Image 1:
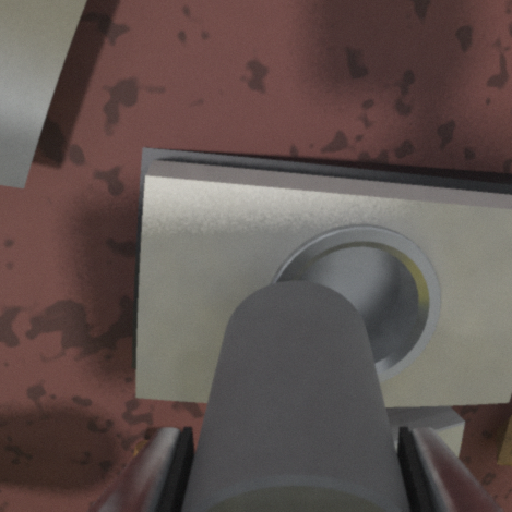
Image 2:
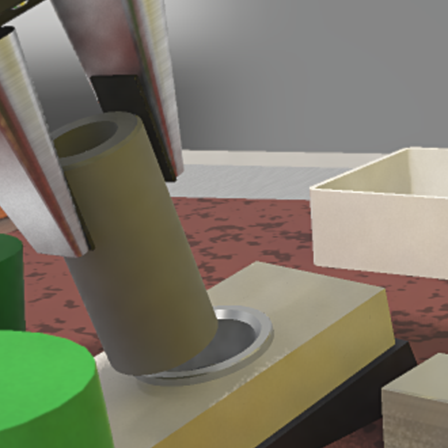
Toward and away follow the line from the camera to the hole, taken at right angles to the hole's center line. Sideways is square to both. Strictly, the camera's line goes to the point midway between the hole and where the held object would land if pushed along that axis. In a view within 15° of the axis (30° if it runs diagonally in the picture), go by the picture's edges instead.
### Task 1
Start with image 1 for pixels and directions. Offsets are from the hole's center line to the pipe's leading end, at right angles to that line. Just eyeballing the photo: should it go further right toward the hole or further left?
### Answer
It should go further right.
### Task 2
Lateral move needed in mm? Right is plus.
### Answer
15.1 mm
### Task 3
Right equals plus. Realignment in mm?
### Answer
15.1 mm
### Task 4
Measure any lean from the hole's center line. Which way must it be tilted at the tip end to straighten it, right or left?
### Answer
left
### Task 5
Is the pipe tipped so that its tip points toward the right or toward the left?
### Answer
Its tip points toward the right.
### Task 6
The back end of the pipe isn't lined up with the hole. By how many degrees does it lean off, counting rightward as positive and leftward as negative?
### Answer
-8°
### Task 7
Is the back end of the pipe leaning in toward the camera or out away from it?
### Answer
toward
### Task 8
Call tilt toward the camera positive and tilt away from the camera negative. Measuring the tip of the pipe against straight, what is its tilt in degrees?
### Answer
-4°
